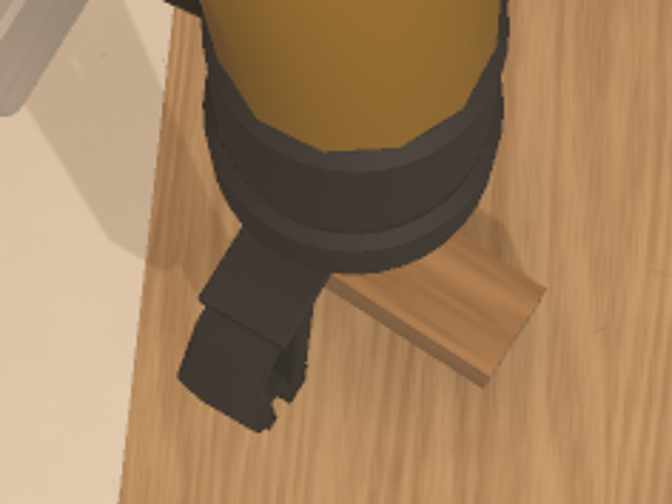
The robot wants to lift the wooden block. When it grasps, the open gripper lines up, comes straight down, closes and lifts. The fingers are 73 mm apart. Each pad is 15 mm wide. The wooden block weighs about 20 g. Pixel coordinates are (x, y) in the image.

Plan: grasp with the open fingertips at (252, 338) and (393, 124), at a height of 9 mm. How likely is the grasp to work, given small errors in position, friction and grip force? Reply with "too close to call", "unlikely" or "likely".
likely
